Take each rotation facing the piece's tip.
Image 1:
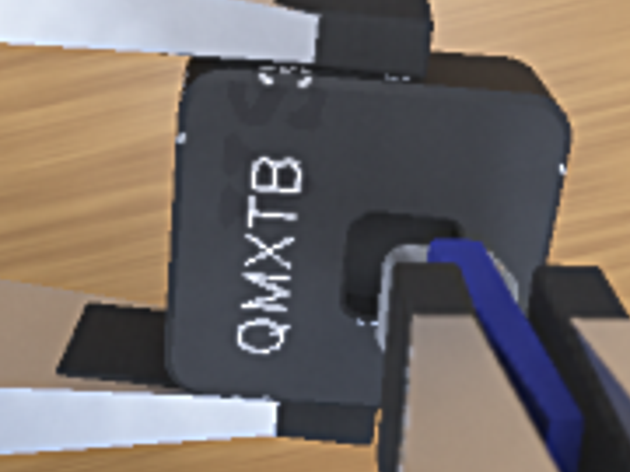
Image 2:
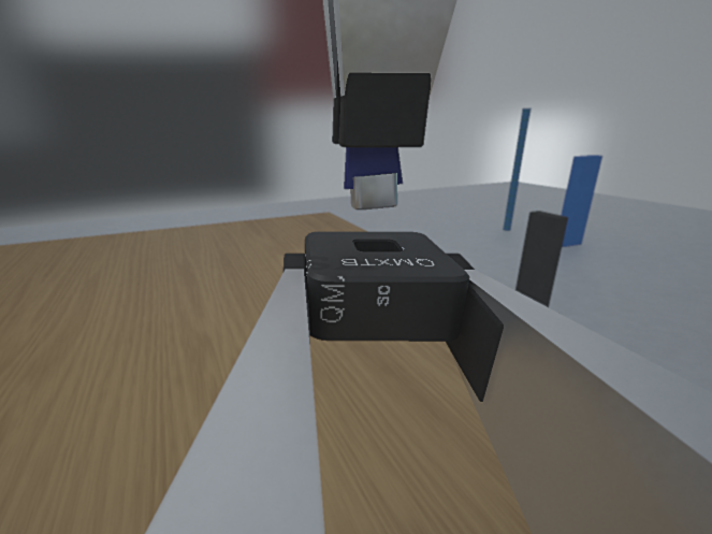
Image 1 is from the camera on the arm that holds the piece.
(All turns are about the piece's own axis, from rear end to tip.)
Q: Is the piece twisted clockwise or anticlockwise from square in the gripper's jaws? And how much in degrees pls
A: 2 degrees anticlockwise
